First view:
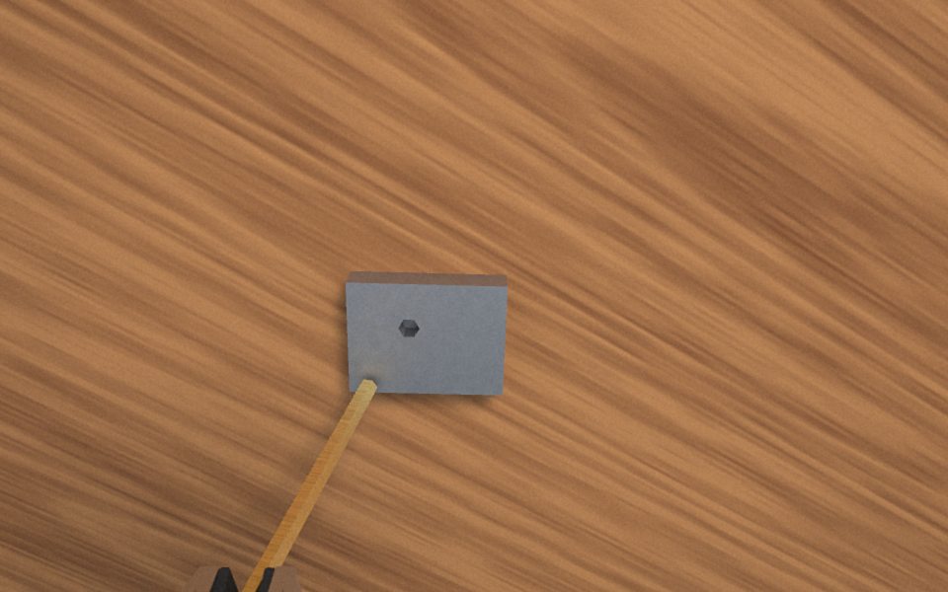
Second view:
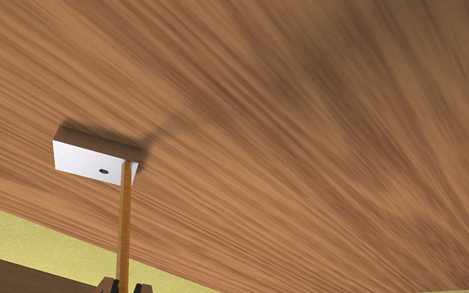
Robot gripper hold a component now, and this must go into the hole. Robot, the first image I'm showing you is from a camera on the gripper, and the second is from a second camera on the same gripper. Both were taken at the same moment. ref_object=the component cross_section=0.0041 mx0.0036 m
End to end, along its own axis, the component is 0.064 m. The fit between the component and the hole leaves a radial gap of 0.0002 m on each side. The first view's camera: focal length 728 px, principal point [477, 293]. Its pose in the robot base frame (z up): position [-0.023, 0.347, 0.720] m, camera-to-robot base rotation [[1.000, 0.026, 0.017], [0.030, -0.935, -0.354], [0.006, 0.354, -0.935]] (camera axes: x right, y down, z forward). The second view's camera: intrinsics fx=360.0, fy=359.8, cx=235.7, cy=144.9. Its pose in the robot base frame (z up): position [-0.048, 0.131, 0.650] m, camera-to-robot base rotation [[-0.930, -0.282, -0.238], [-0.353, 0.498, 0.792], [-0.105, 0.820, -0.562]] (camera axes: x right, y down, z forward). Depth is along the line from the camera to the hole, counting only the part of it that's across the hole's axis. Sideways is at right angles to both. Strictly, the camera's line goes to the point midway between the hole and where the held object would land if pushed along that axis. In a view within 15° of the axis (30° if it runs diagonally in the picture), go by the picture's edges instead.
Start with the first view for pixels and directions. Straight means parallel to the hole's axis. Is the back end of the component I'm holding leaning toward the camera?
No.
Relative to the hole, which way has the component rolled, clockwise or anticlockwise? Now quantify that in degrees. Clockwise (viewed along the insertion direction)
1° anticlockwise
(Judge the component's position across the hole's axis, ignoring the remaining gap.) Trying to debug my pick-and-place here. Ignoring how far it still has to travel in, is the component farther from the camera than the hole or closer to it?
Farther
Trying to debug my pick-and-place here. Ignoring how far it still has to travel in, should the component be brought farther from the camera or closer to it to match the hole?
Closer
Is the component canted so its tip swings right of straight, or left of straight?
Right
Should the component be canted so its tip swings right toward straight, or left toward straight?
Left
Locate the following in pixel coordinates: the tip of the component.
[369, 385]
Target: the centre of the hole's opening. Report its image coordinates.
[408, 328]
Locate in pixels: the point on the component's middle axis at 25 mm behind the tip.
[325, 464]
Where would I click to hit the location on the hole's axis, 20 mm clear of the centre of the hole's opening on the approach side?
[400, 370]
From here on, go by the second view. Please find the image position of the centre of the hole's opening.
[103, 171]
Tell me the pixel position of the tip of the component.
[126, 163]
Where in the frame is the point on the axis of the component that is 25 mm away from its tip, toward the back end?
[124, 216]
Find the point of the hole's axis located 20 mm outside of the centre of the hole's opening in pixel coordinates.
[88, 213]
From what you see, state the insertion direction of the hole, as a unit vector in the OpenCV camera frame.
[0.10, -0.82, 0.56]
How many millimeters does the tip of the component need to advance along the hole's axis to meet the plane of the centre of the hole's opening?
0.6 mm
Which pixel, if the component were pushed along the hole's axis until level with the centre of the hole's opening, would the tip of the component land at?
[127, 162]
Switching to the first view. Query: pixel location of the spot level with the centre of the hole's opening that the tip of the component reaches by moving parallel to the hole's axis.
[369, 384]
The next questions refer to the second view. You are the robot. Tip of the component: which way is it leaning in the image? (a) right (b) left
b
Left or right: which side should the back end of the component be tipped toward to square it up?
Left
